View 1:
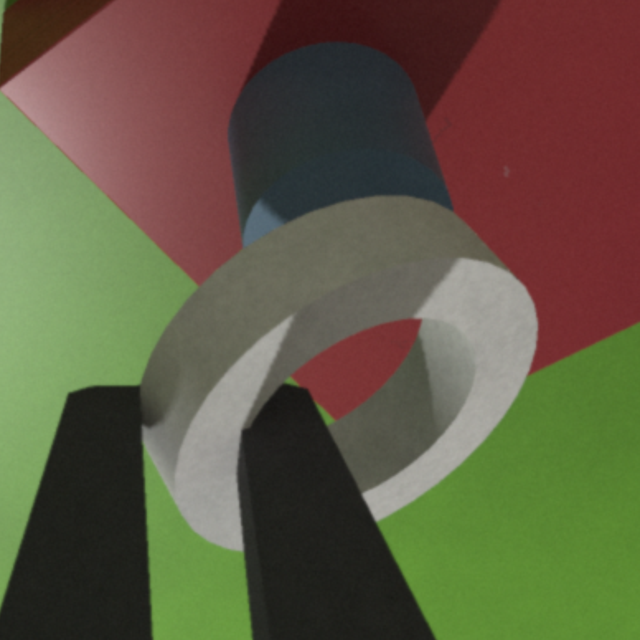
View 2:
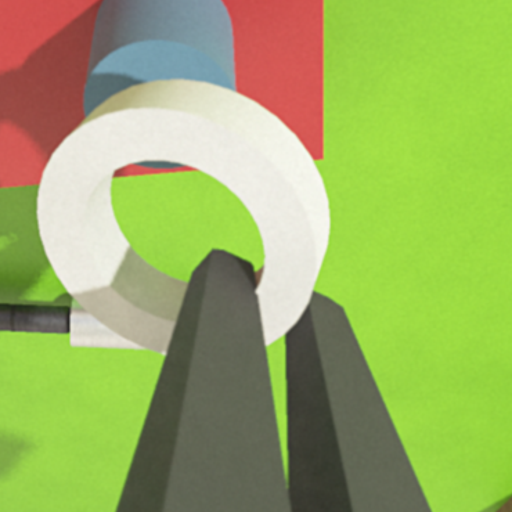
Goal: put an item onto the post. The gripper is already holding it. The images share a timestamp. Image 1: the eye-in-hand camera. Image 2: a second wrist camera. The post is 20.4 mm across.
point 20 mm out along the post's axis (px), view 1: (381, 385)
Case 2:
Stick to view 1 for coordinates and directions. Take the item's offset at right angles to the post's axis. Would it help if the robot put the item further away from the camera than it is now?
Yes
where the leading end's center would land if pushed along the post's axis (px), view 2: (194, 129)
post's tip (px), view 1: (347, 236)
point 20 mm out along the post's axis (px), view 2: (155, 210)
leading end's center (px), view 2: (193, 211)
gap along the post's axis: 17 mm
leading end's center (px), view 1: (312, 354)
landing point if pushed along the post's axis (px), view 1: (290, 234)
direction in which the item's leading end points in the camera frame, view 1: [-0.36, -0.70, 0.62]
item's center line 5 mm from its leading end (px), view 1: (340, 392)
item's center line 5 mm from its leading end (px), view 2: (181, 231)
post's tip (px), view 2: (160, 109)
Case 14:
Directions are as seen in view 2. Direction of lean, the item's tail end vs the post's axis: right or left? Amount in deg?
18° left
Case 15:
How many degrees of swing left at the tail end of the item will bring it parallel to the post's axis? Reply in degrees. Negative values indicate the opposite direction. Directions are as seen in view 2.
-18
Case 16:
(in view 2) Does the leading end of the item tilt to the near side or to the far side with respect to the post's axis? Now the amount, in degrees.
10° to the far side
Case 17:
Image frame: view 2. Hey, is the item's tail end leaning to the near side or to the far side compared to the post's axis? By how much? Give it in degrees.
10° to the near side
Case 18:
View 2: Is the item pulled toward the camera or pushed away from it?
pushed
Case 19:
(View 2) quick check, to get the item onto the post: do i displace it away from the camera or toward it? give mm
toward the camera, 3 mm
